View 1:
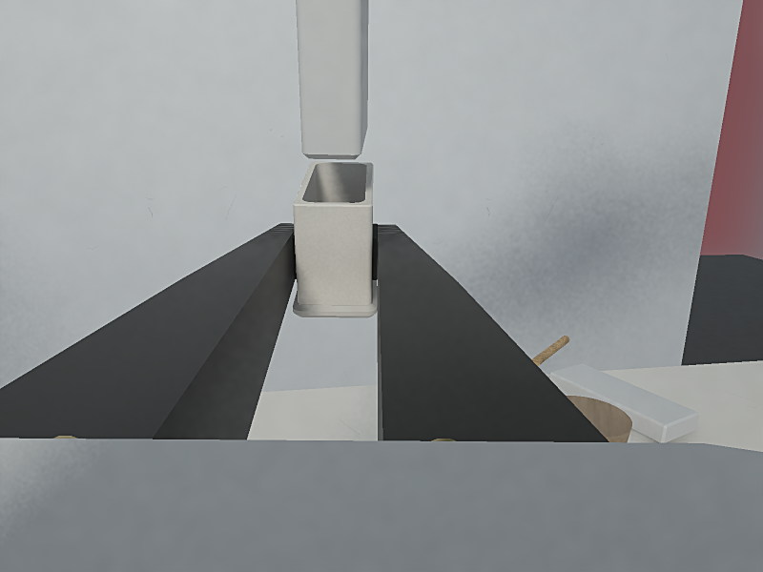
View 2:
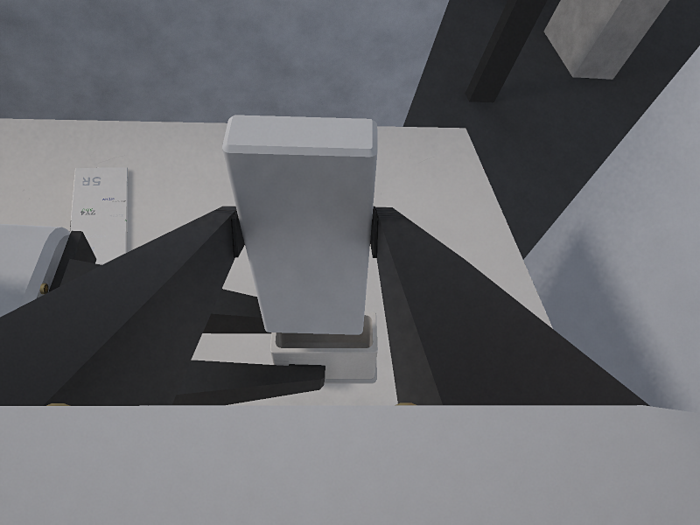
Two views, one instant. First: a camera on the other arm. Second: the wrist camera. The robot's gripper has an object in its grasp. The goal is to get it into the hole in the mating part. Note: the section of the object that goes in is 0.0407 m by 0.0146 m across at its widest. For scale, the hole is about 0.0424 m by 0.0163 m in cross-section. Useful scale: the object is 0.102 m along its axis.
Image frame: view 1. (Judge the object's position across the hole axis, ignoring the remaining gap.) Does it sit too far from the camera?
No.

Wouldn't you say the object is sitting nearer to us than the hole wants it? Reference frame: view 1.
Yes
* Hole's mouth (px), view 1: [337, 180]
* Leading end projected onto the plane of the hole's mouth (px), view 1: [338, 184]

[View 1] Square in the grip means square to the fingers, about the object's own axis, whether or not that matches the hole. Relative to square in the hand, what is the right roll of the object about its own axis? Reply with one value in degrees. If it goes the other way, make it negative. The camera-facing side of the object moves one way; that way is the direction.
-2
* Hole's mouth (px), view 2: [324, 331]
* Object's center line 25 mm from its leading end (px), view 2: [312, 287]
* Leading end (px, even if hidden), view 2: [314, 319]
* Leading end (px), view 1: [338, 143]
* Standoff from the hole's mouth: 11.5 mm
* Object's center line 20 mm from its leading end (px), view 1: [337, 65]
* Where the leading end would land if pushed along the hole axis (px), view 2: [315, 332]
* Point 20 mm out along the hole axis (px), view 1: [336, 109]
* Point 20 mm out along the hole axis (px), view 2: [323, 308]
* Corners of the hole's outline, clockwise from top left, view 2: [277, 314], [372, 315], [373, 348], [274, 348]

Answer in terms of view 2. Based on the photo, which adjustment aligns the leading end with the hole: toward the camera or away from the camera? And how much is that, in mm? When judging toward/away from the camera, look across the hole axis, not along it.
0.3 mm away
